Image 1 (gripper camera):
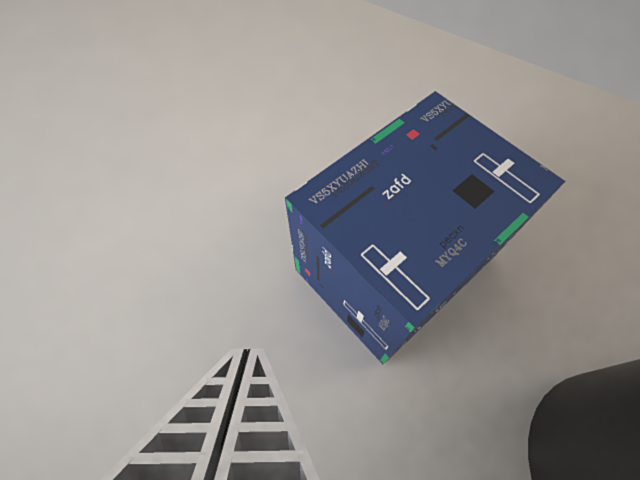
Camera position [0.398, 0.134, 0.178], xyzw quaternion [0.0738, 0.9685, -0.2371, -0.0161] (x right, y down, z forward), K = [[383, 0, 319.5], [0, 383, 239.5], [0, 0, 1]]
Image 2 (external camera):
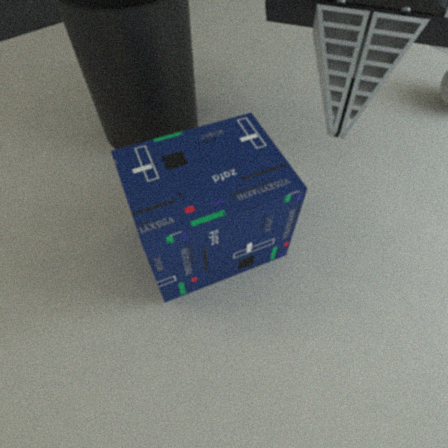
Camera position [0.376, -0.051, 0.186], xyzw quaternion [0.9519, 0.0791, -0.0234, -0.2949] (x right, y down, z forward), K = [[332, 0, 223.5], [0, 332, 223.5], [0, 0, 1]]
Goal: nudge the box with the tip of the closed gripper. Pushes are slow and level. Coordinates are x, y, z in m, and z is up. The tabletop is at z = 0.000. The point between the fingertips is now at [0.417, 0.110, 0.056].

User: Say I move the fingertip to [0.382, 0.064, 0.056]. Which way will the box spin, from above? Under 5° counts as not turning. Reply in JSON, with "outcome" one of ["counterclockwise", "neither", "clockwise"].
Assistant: {"outcome": "clockwise"}

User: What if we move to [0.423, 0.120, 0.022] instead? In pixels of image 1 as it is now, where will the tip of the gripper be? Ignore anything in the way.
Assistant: [249, 407]

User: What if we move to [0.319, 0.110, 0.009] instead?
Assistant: [490, 346]

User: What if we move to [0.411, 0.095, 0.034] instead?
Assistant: [270, 330]

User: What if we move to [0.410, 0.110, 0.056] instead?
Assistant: [269, 359]

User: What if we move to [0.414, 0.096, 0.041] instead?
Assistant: [261, 329]

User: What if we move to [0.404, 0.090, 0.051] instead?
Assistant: [282, 302]

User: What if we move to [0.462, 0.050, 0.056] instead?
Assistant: [117, 218]
